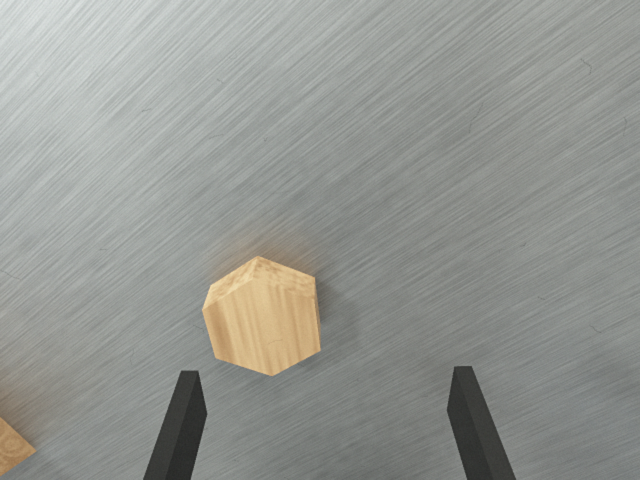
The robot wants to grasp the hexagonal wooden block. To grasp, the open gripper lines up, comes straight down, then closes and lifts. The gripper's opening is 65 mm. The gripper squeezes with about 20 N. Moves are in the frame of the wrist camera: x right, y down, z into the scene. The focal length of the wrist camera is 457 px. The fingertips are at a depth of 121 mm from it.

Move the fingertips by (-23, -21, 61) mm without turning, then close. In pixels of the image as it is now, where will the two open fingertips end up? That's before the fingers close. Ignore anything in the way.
(186, 287) and (349, 284)

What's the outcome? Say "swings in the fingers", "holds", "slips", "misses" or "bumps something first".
holds
